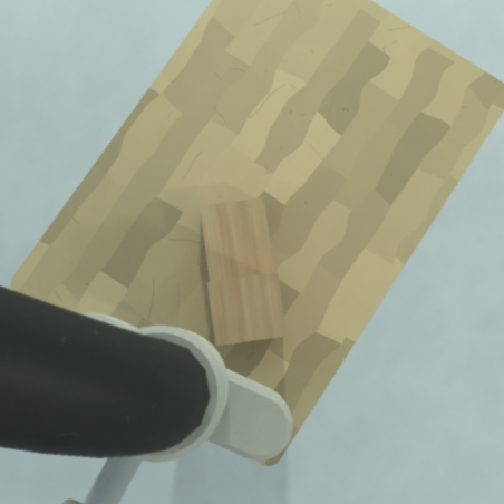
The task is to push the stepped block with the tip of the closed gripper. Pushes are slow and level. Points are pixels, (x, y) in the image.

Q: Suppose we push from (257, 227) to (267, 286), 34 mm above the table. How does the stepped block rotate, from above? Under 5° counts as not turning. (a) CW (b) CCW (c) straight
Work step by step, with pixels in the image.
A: In the image, it goes mostly down.
The center of mass is at (244, 289).
The push's line passes right of the center of mass.
Pushing down, right of the center of mass, turns it clockwise.
Answer: a
